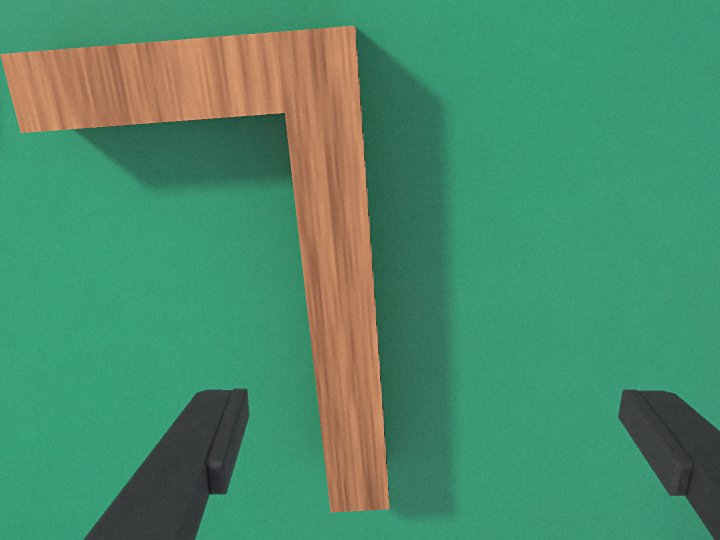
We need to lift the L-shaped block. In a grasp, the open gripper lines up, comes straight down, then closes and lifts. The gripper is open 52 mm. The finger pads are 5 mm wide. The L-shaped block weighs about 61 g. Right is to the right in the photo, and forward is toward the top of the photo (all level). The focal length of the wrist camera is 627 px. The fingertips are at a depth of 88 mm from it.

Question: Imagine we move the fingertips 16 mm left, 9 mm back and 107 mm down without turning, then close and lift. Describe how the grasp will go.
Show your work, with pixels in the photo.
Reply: Open fingertips: (257, 233) and (427, 233)
Their height above the table: 6 mm
Way in: clear.
The fingers overlap it by 18 mm from their tips.
Width at the pads: 19 mm
Once gripped, the pads press on it head-on.
Weight: about 61 g
Center of mass: (288, 228), 14 mm horizontally from the middle of where it's gripped
The pads can hold that.
Answer: It's held firmly, and lifts cleanly.
